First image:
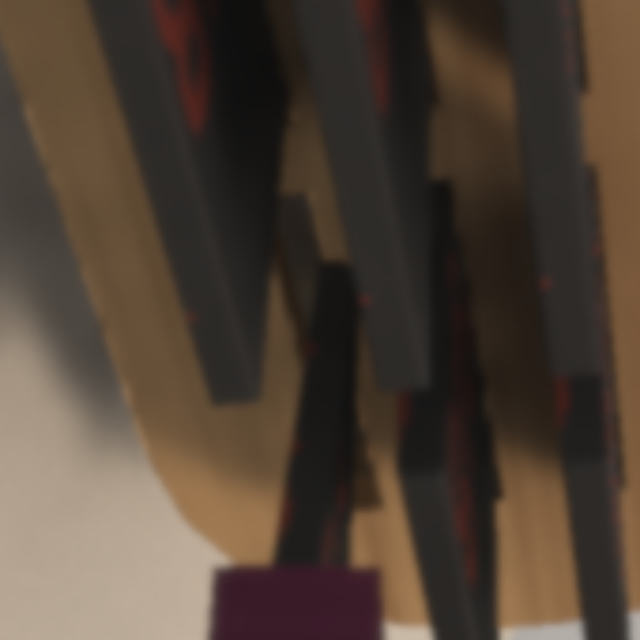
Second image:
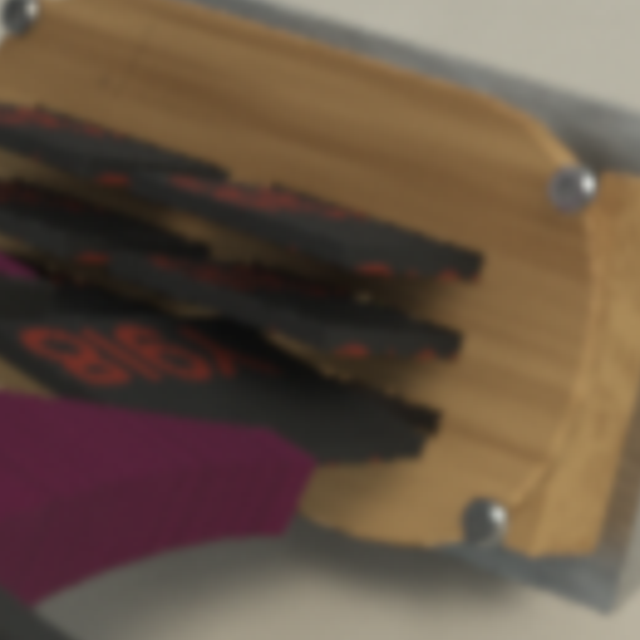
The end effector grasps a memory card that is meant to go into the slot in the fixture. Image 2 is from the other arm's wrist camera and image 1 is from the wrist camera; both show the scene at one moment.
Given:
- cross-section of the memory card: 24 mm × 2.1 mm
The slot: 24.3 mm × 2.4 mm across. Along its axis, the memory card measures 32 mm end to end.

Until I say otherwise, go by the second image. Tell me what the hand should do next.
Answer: Tilt the memory card's tail end 4 degrees up in the image, pivoting on its leading end. Twist it 11 degrees counterclockwise, as seen from its tail end. Move the memory card 2 mm away from the camera. Then slide it straight in.
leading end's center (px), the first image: (337, 418)
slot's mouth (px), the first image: (325, 366)
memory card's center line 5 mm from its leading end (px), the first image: (327, 488)
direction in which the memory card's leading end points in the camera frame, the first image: [0.12, -0.73, 0.68]
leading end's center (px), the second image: (326, 385)
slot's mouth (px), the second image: (330, 387)
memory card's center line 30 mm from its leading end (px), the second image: (97, 398)
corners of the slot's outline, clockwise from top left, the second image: (229, 335), (441, 413), (434, 440), (222, 361)
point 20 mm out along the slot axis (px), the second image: (186, 381)
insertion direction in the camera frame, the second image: [0.47, 0.07, 0.88]
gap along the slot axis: 3 mm
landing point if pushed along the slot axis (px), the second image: (344, 385)
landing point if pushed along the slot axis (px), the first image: (339, 383)
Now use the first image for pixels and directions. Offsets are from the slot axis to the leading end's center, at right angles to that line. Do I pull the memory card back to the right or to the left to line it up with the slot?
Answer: left
